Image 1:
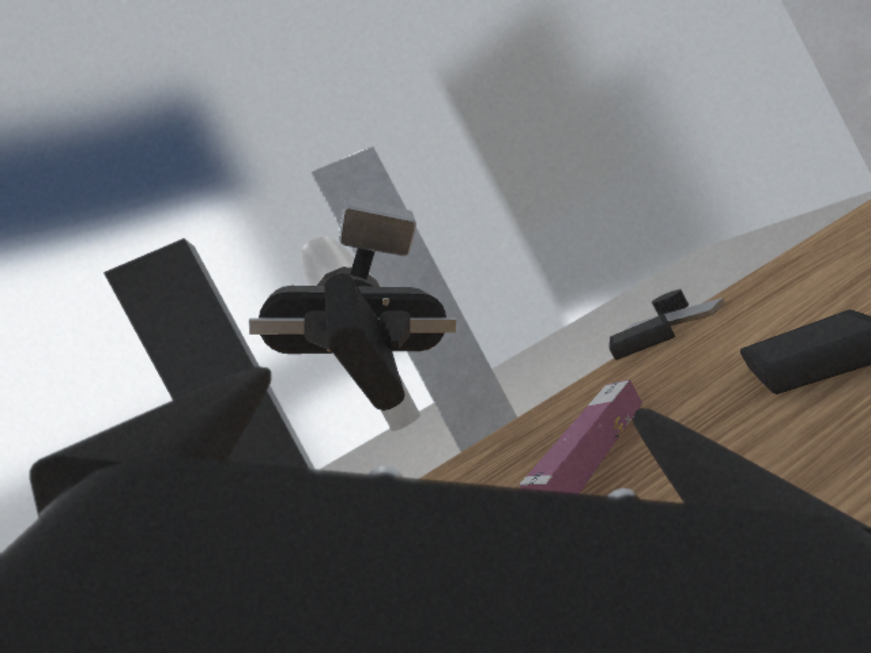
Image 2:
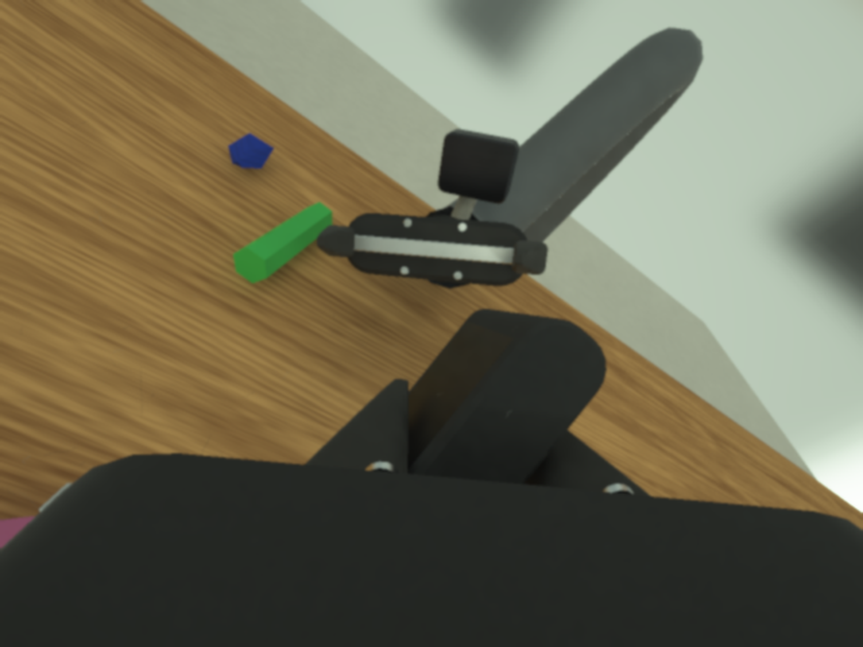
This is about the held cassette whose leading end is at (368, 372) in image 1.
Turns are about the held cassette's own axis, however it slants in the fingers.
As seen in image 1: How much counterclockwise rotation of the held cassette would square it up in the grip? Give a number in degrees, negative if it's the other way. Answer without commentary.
-31.8
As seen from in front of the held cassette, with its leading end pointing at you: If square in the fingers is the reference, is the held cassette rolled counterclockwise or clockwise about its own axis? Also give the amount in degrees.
31.8° counterclockwise
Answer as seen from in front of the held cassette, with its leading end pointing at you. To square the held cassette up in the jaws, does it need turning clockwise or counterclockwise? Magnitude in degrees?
31.8° clockwise
